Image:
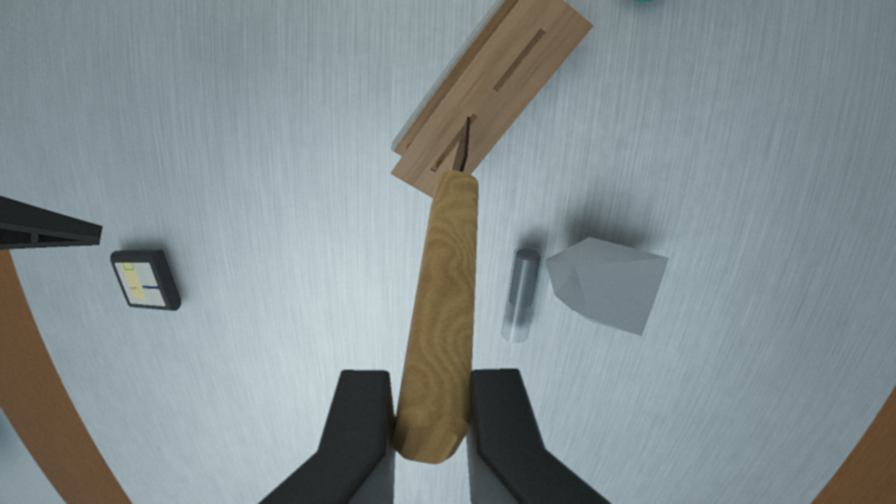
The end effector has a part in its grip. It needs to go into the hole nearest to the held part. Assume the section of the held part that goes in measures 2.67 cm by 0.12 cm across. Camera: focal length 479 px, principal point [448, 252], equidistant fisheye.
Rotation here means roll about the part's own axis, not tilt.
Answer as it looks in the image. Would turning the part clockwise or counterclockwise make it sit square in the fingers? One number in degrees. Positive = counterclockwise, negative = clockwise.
+12
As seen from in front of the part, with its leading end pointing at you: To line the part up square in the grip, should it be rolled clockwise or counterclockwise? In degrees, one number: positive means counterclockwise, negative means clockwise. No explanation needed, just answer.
-12
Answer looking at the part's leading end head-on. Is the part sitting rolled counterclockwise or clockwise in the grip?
Counterclockwise
